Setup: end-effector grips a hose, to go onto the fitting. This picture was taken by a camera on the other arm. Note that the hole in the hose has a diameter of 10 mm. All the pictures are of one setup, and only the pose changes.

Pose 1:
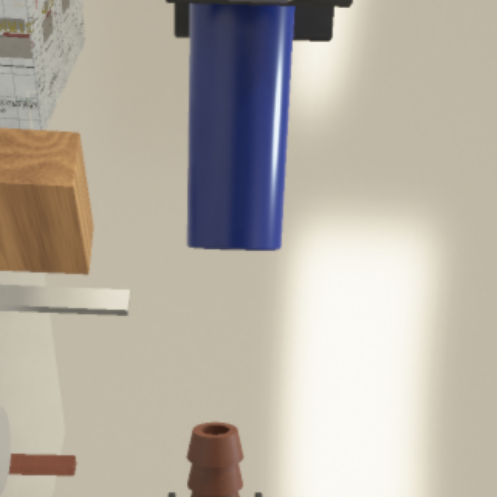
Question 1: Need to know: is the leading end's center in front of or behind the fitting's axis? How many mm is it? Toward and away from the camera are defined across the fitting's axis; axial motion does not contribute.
4.8 mm in front
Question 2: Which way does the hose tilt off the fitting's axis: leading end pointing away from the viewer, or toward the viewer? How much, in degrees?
2° toward
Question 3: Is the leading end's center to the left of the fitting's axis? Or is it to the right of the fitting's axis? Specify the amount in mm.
2.8 mm right
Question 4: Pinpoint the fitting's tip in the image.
(215, 429)
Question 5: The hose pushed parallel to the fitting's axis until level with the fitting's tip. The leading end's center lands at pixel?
(232, 440)

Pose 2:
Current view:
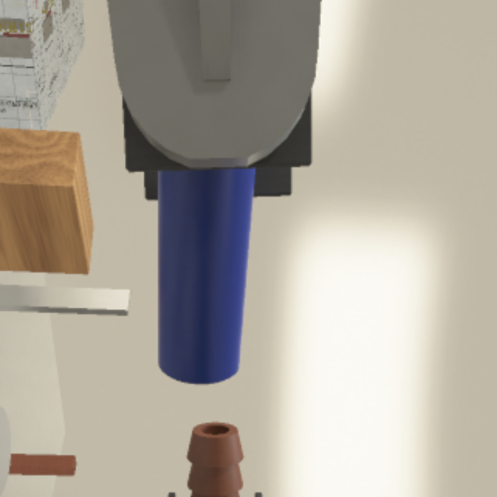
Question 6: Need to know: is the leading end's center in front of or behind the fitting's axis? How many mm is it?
4.2 mm behind
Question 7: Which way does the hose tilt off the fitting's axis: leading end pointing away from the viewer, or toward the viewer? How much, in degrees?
15° away
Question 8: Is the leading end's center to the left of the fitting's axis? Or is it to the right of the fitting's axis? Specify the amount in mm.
2.7 mm left
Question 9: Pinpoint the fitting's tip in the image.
(215, 429)
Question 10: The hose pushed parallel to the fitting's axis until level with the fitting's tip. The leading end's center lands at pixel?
(199, 421)

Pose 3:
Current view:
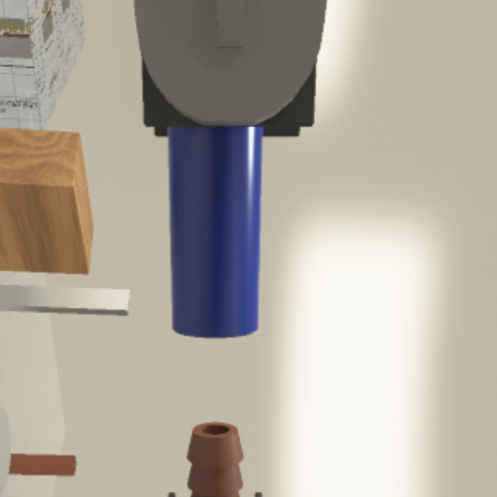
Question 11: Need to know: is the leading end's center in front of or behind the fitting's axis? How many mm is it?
0.0 mm
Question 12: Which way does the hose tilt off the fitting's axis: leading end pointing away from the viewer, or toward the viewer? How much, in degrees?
0°
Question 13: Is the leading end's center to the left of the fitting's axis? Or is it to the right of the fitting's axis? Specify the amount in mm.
0.0 mm
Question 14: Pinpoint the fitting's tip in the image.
(215, 429)
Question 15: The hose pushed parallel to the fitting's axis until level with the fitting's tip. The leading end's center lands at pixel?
(215, 429)

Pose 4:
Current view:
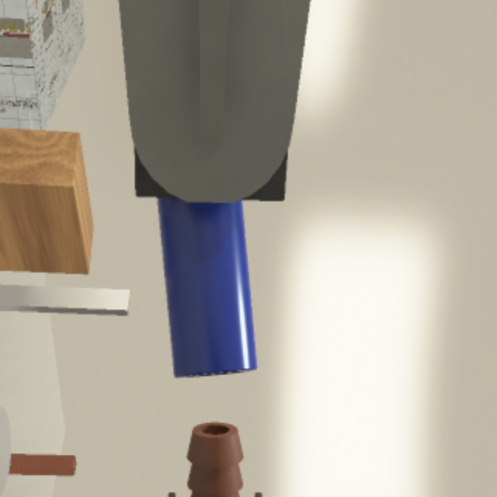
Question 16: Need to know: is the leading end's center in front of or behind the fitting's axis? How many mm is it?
0.1 mm behind
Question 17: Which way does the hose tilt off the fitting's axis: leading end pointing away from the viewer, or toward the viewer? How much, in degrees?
17° toward
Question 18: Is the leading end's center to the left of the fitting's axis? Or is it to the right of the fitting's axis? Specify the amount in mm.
0.1 mm right
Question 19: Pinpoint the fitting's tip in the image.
(215, 429)
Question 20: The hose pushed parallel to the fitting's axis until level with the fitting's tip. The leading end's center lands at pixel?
(215, 429)

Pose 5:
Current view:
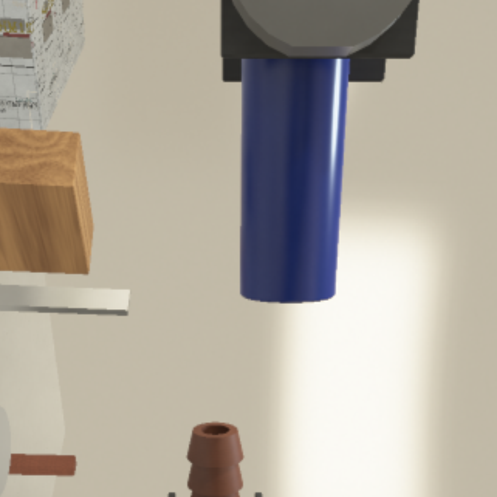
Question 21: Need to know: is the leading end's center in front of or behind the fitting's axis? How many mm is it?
6.8 mm in front
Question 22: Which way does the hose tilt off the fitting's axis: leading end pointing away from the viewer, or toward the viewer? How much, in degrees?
1° away
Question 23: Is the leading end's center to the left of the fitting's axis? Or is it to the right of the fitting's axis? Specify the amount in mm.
10.7 mm right
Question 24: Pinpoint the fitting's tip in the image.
(215, 429)
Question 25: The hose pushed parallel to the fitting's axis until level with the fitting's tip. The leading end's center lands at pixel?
(281, 446)

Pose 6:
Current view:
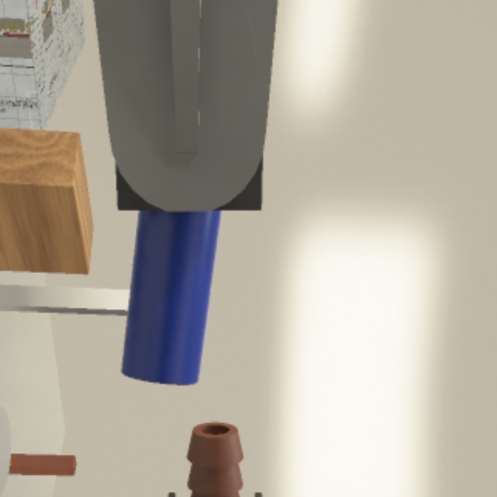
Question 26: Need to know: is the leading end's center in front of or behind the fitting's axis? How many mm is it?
8.2 mm behind
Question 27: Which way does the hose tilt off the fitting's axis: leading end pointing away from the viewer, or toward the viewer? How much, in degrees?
7° toward
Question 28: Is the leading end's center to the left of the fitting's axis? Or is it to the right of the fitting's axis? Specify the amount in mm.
9.3 mm left
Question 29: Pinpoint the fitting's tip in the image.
(215, 429)
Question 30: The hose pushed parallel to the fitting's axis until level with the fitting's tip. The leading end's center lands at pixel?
(160, 414)

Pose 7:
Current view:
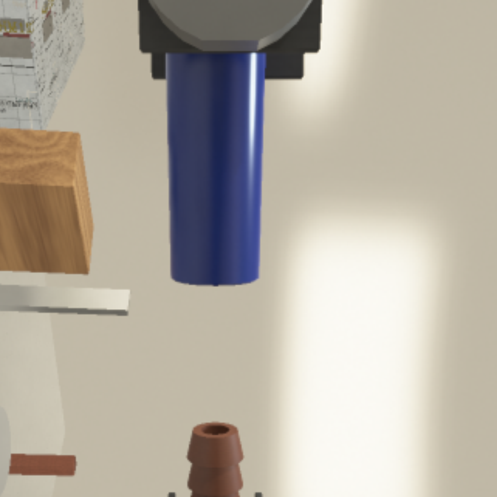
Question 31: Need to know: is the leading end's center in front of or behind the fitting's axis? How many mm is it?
0.0 mm
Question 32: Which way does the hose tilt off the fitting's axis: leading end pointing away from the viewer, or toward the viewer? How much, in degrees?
3° away
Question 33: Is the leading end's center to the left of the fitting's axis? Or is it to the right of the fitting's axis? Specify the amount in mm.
0.0 mm
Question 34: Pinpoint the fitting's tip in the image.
(215, 429)
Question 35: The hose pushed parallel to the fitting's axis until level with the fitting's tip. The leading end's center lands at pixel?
(215, 429)

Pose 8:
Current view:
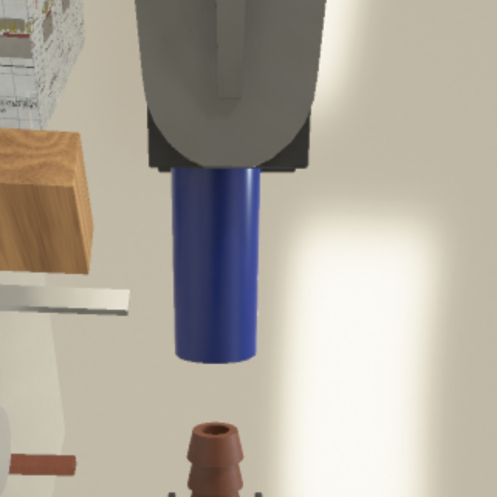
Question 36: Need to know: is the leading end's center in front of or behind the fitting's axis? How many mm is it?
4.2 mm behind
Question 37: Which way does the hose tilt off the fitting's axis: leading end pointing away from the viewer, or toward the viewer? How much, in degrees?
0°
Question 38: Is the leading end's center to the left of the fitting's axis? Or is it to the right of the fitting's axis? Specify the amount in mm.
0.1 mm right
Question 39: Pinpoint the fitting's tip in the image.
(215, 429)
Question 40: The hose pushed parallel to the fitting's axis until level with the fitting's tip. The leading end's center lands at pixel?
(215, 421)
